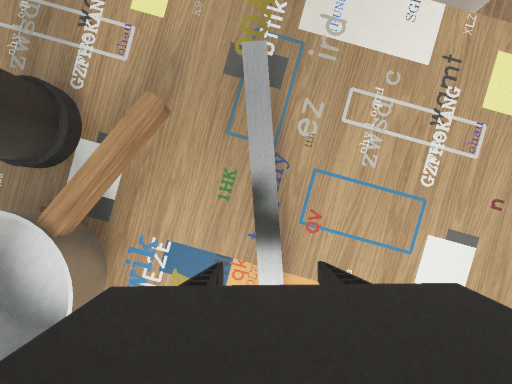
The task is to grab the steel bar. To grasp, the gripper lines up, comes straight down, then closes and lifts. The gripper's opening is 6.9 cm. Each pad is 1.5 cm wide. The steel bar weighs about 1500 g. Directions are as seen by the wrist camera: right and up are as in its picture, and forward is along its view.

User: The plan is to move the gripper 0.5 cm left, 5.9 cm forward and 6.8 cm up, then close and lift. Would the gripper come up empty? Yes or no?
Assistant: No

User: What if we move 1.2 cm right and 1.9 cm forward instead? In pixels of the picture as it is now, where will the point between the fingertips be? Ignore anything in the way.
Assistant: (284, 263)

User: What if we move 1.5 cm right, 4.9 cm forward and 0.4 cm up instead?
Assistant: (282, 248)

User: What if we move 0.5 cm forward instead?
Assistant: (269, 269)

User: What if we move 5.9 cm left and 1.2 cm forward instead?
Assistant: (194, 266)
